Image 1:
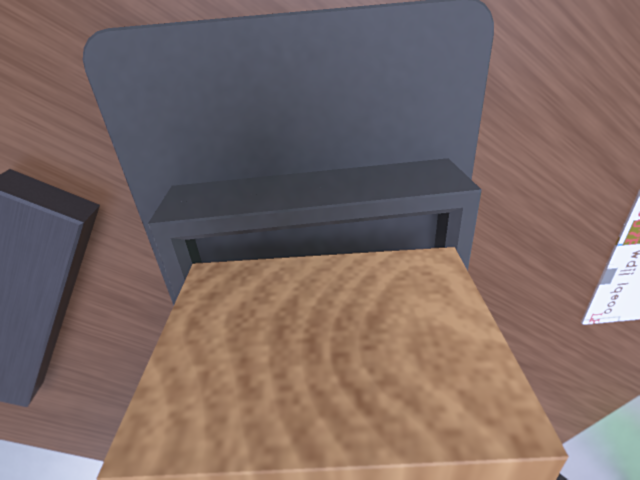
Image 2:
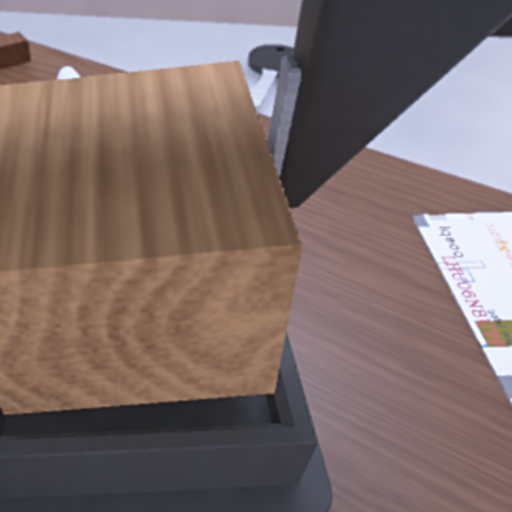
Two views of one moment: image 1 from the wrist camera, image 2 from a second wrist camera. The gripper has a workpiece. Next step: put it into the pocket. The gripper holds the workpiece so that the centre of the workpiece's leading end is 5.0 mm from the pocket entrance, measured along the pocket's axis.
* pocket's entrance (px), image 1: (327, 328)
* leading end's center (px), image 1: (329, 343)
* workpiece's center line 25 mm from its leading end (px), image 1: (333, 448)
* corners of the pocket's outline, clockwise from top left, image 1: (182, 244), (452, 216), (430, 387), (235, 409)
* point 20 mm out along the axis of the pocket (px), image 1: (336, 397)
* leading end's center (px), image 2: (131, 300)
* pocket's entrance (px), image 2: (132, 313)
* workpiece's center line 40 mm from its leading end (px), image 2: (113, 156)
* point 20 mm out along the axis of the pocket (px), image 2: (130, 252)
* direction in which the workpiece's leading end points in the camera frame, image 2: [0.09, 0.66, 0.75]
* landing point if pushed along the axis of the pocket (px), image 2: (132, 314)
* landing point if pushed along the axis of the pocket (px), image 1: (327, 328)

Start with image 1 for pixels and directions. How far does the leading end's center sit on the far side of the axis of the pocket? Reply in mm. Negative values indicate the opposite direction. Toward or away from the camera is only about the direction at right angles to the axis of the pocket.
0.2

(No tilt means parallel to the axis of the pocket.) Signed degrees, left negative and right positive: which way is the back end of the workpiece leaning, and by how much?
-4.0°

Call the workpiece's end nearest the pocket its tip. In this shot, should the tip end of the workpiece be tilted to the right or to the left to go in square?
It should be tilted to the left.

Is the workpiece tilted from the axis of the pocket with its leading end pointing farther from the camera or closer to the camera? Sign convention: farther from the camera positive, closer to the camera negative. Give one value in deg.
-1.1

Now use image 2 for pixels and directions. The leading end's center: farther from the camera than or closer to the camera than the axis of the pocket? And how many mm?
closer, 0.2 mm
